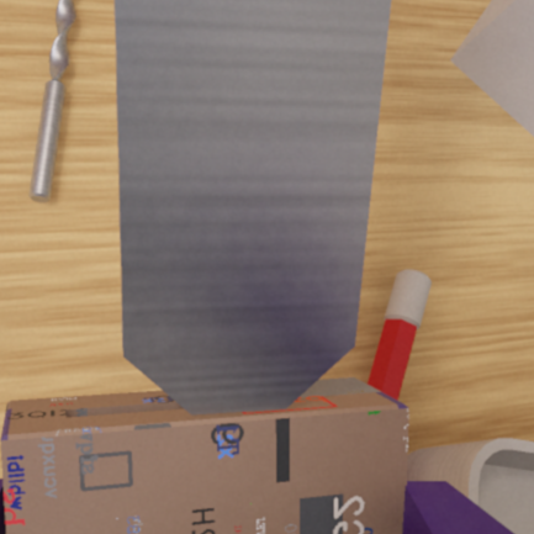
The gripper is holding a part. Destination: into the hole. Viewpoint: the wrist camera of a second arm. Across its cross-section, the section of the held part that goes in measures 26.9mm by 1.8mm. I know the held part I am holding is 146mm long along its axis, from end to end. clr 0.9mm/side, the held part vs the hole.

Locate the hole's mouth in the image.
[183, 404]
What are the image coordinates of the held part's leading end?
[238, 410]
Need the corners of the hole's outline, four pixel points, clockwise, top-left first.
[64, 409], [289, 393], [298, 400], [65, 417]
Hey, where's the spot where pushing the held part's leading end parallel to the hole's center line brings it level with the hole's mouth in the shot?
[238, 414]
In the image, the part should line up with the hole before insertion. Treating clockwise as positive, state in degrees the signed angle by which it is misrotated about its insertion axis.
+2°
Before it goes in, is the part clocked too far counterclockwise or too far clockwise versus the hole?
clockwise
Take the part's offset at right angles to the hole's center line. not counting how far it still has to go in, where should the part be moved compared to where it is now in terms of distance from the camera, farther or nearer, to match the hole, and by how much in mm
farther, 5 mm
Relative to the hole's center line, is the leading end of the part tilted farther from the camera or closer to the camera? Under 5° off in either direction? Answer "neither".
Farther
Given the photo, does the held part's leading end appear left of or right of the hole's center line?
Right
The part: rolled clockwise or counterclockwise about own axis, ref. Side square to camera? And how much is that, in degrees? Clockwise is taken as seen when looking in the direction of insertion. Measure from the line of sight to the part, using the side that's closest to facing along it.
Counterclockwise, 12°
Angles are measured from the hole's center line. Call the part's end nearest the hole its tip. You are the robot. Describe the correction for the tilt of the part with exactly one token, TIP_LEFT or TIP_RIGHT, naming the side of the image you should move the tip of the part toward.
TIP_RIGHT
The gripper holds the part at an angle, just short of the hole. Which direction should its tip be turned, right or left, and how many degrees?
Right, 2 degrees
